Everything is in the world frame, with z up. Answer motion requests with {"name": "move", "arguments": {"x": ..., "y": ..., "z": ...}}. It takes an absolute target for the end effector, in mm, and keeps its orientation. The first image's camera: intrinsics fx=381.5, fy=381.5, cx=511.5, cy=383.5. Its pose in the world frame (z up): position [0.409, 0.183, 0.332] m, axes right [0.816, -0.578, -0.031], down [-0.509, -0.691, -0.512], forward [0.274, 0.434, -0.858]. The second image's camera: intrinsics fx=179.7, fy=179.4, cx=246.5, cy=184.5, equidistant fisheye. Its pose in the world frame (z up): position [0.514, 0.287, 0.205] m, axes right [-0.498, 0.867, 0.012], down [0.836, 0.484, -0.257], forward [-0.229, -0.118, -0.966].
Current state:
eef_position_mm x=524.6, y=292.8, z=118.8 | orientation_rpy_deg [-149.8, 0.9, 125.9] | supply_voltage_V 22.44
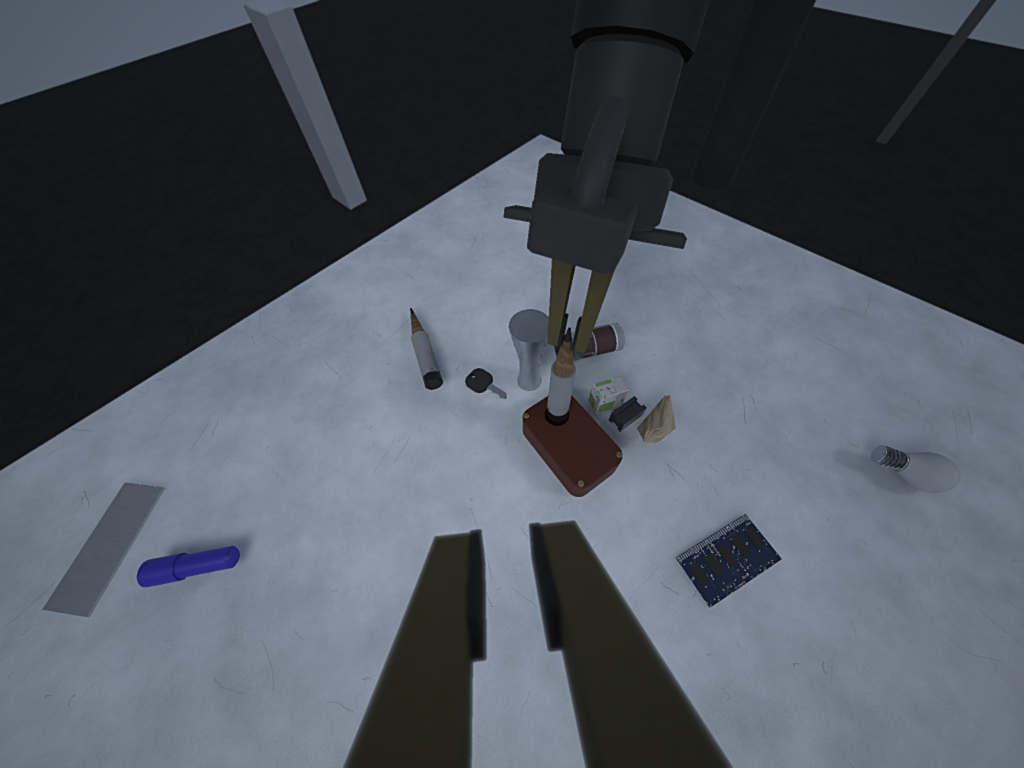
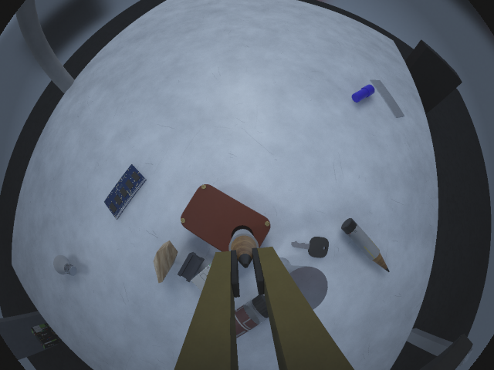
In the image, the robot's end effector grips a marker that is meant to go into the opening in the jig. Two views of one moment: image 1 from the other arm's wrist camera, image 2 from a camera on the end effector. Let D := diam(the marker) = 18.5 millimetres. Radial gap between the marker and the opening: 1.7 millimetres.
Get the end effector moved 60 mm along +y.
{"name": "move", "arguments": {"x": 524.6, "y": 352.8, "z": 118.8}}
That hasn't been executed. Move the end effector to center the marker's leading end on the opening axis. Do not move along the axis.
{"name": "move", "arguments": {"x": 523.4, "y": 291.8, "z": 118.8}}
